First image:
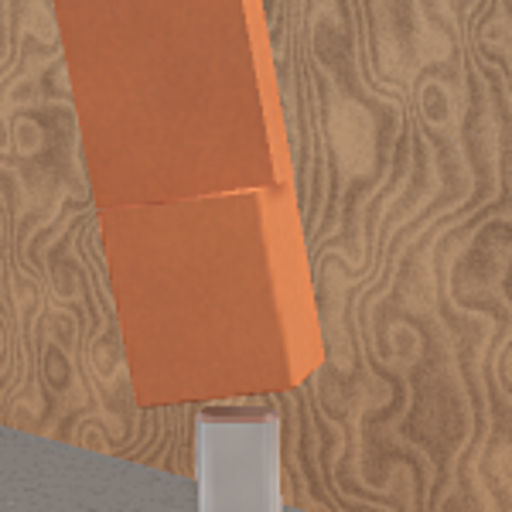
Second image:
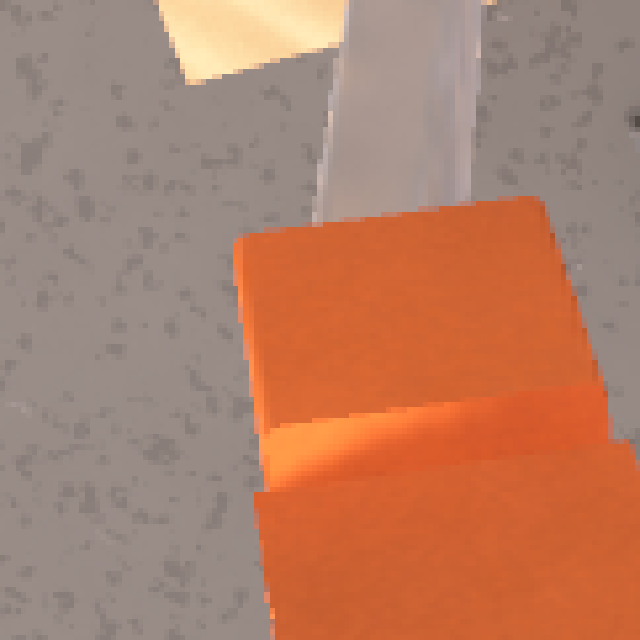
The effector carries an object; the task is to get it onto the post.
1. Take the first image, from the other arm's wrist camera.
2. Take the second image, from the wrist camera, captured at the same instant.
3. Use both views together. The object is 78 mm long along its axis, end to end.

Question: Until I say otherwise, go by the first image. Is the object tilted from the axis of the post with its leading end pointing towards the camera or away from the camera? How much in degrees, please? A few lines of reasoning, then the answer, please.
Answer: If it were straight, the object would be seen about 76° from end-on
It's seen about 80° from end-on
Its rear end leans 80 - 76 = 4° away from the camera, so its leading end points towards the camera
So: Towards, 4 degrees
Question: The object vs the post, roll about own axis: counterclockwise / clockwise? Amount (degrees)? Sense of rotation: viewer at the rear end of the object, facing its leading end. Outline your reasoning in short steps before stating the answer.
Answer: Across its leading end, its midline runs from (155, 394) to (312, 375)
Matched to the post, that would run from (151, 398) to (314, 371)
So it's rolled about 13° clockwise
So: Clockwise, 13 degrees
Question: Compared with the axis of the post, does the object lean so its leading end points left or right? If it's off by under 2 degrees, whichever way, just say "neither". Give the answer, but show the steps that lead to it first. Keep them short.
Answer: Leading end at (233, 384)
30 mm back along its center line: (177, 96)
If it were straight, that would be at (226, 93)
The difference has a component of 49.9 px left
At about 10.01 px/mm, that's 49.9 / 10.01 = 5.0 mm
Its rear end leans asin(5.0 / 30) = 10° that way, so its leading end points right
So: Right
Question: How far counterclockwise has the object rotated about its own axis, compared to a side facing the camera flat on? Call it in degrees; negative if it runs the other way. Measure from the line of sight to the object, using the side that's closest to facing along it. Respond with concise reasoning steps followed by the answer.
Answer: Across its leading end, its midline runs from (155, 394) to (312, 375)
Square to the camera, that would run from (151, 399) to (314, 370)
So it's rolled about 18° clockwise
So: -18
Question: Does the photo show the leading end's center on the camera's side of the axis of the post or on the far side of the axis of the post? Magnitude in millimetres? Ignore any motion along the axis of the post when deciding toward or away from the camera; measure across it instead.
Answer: Far side, 1.9 mm
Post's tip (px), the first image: (237, 410)
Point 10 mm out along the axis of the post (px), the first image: (235, 316)
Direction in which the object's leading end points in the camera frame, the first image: [0.15, 0.94, 0.29]
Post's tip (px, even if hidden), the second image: (382, 279)
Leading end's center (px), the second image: (399, 326)
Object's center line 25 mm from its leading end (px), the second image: (459, 575)
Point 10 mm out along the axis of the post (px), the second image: (372, 372)
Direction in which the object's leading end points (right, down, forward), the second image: [-0.14, -0.64, 0.76]
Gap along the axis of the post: 2.3 mm
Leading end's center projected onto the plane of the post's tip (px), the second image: (401, 305)
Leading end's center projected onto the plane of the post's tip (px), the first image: (233, 406)
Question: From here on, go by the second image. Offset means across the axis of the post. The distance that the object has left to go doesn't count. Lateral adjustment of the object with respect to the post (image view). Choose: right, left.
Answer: Left
